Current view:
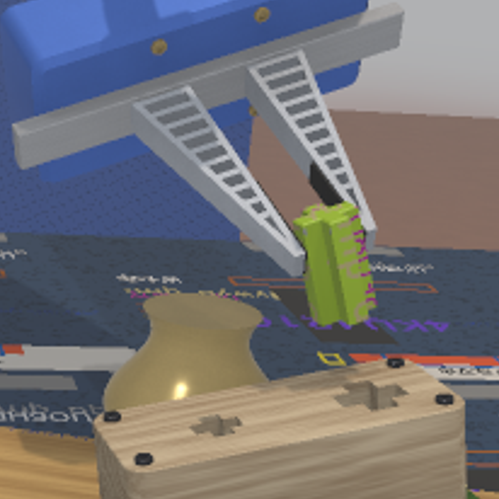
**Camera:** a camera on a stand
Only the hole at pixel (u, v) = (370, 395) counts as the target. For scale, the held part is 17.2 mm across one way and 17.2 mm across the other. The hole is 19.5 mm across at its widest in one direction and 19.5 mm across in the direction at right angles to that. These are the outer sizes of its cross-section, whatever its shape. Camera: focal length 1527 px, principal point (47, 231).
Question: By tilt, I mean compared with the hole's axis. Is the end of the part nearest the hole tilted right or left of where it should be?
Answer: right
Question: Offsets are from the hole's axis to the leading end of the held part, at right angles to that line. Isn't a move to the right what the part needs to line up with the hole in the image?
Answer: Yes
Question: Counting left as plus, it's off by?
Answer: 6.0 mm
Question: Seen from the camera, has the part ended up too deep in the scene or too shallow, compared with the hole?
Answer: Too deep
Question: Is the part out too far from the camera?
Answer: Yes
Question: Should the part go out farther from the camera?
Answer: No
